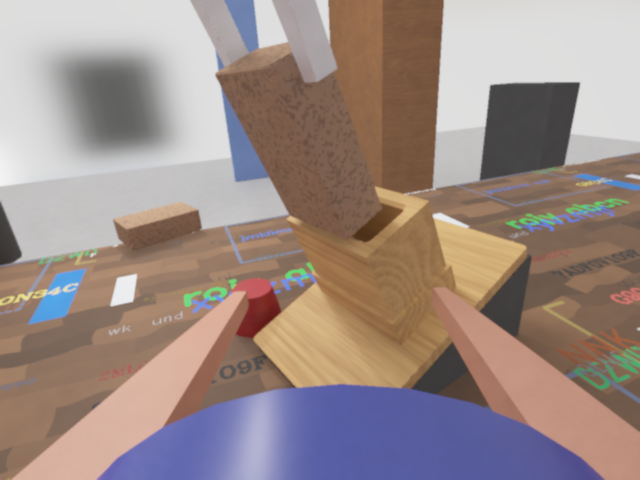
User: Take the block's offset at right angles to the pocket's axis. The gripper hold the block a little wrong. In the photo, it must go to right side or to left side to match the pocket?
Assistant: Right side
